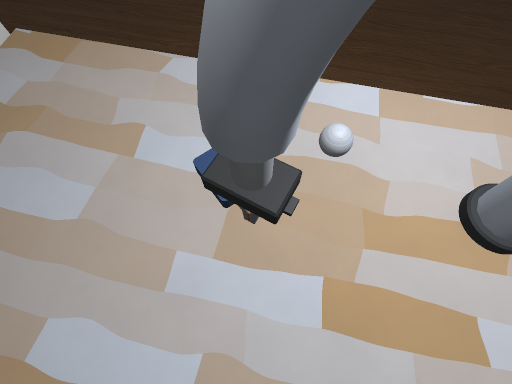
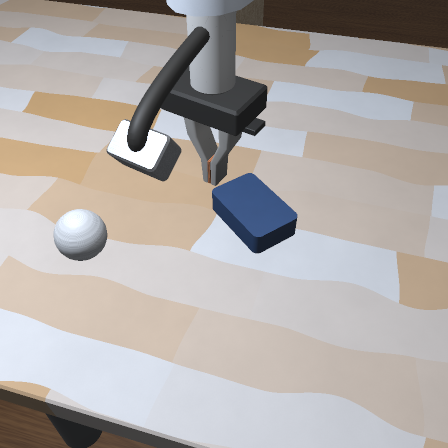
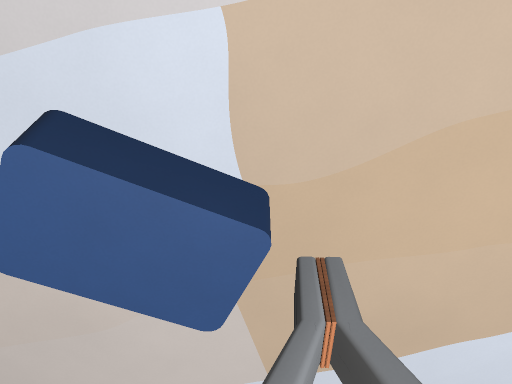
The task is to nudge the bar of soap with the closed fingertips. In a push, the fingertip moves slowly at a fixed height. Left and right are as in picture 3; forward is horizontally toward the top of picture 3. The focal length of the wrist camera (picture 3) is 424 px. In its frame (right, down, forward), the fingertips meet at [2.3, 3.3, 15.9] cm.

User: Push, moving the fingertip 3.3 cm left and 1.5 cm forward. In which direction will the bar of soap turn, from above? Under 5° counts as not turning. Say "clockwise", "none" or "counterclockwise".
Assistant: none

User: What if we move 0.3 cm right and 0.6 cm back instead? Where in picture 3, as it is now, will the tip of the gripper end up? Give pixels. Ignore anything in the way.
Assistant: [323, 290]

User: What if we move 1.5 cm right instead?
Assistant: [357, 279]
